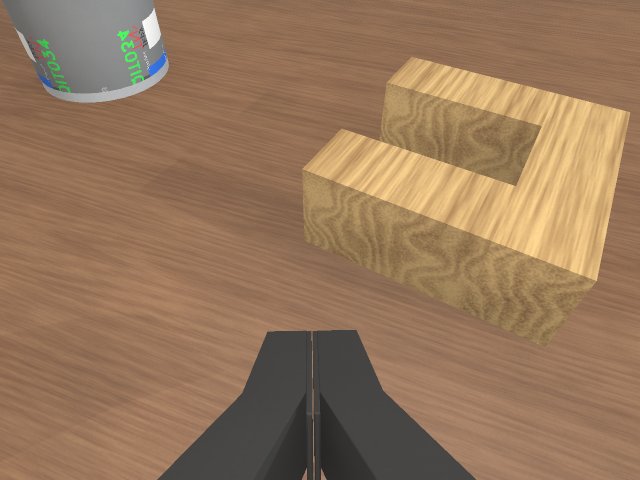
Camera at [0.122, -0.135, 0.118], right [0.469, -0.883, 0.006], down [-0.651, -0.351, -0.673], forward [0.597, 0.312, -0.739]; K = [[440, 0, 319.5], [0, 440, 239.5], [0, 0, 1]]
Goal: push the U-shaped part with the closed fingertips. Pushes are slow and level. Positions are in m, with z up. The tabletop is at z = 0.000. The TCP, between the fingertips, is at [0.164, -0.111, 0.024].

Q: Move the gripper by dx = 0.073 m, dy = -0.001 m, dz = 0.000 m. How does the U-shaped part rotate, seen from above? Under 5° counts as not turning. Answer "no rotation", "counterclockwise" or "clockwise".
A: clockwise

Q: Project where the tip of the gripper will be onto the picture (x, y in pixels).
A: [421, 182]

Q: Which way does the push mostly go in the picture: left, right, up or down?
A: up

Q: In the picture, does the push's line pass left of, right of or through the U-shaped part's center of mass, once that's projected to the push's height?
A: Left of it

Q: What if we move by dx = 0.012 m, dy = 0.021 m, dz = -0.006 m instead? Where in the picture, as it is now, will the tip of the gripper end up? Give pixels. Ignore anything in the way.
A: [265, 302]

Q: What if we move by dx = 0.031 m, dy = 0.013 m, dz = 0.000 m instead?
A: [326, 252]
